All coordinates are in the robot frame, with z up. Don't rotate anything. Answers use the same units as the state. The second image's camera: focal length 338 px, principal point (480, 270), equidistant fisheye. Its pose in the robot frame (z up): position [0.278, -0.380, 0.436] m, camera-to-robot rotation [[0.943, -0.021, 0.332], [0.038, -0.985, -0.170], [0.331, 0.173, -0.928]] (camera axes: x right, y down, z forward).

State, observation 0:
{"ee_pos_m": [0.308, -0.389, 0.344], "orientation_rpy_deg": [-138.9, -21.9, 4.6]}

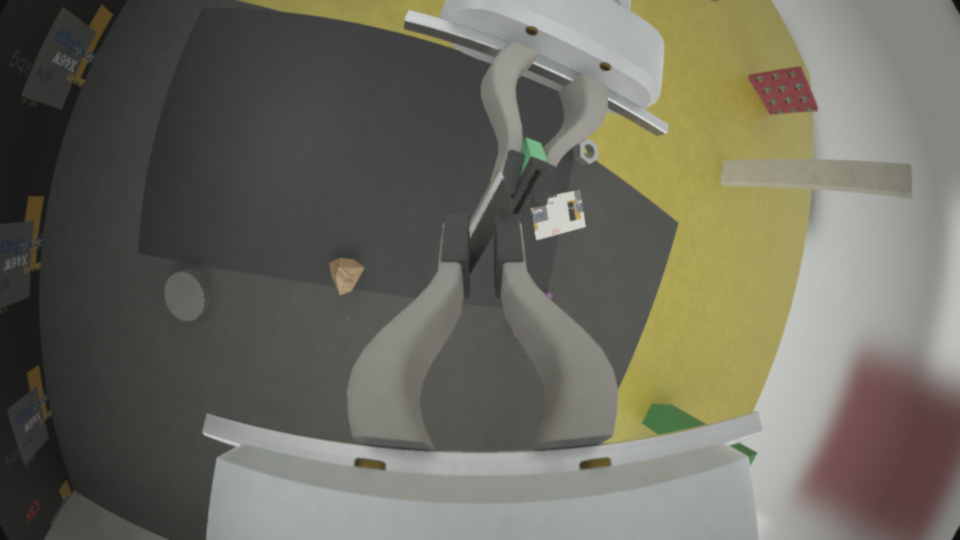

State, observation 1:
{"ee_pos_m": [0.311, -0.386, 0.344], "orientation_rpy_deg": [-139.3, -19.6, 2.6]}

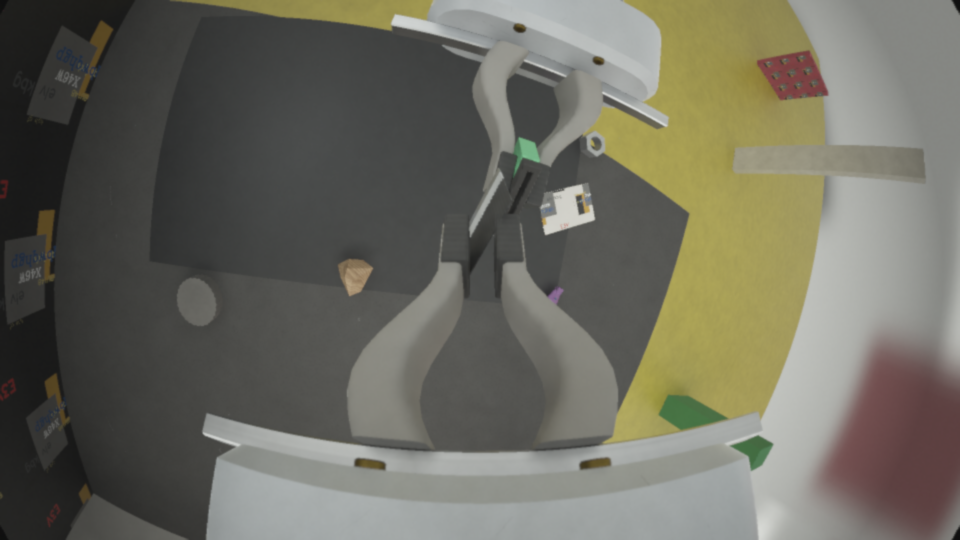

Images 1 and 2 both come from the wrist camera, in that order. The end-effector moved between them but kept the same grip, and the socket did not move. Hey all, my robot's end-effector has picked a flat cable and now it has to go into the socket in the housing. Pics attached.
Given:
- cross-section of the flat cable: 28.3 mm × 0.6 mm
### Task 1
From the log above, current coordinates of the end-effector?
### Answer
[0.311, -0.386, 0.344]
